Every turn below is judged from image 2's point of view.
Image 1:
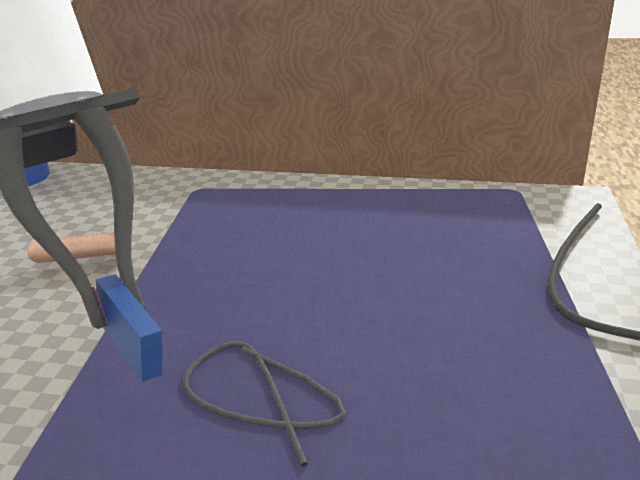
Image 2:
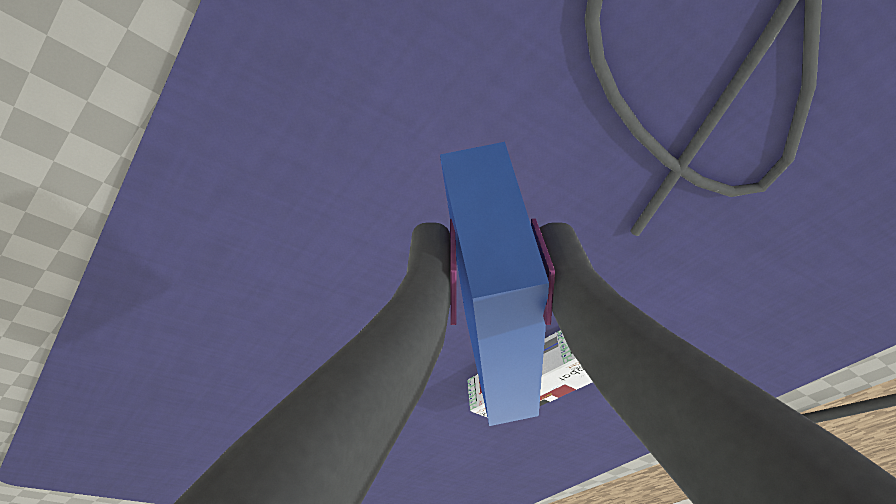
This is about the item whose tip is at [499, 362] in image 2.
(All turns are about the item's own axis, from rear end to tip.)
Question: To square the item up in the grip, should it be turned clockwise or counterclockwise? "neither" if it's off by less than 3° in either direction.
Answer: Clockwise
